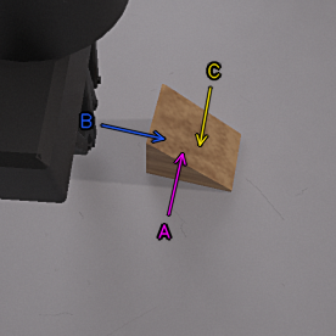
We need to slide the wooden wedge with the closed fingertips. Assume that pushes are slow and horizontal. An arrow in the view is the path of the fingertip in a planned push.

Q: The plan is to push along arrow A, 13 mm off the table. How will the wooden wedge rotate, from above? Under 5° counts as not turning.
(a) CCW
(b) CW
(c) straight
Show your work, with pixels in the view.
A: The push goes from (168, 214) to (182, 154).
In the view, it goes mostly up.
The center of mass is at (184, 141).
The push's line passes through the center of mass.
Pushing up, through the center of mass, slides it with almost no turn.
Answer: c
